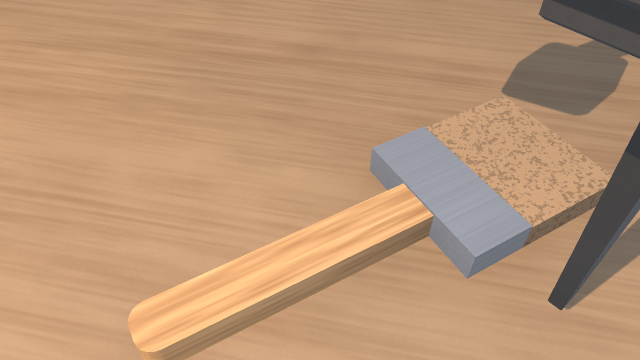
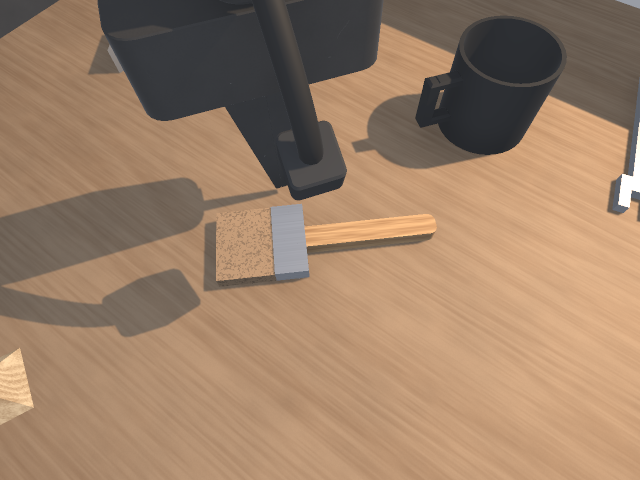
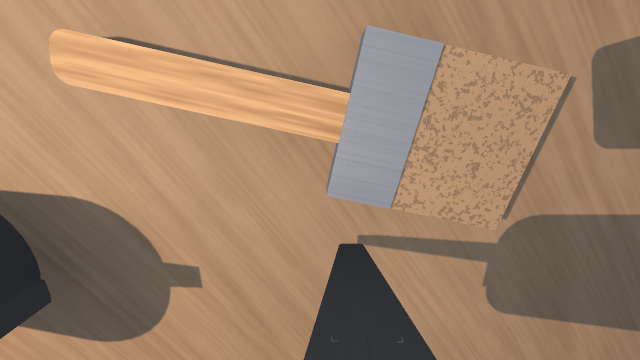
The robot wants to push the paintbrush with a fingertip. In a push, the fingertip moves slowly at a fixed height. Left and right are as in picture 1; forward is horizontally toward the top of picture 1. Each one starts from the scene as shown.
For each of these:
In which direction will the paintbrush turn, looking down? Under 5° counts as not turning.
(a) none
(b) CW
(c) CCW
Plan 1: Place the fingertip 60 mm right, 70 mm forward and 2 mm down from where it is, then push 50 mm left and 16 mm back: a
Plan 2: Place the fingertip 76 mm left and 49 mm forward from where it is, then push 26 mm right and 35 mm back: c
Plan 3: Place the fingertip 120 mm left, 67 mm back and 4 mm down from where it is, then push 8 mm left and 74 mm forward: b
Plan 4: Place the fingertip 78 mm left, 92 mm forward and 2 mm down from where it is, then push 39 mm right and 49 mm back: a
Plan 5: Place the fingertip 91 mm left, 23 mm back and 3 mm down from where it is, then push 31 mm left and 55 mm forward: b
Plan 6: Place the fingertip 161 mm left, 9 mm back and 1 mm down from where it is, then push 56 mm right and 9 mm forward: c
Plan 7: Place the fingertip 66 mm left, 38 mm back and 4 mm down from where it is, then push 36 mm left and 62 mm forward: b
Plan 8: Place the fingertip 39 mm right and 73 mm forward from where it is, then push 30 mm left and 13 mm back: a
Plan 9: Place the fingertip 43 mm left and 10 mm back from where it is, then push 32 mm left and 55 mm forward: b
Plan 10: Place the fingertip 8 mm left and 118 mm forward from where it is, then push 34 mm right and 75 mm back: b
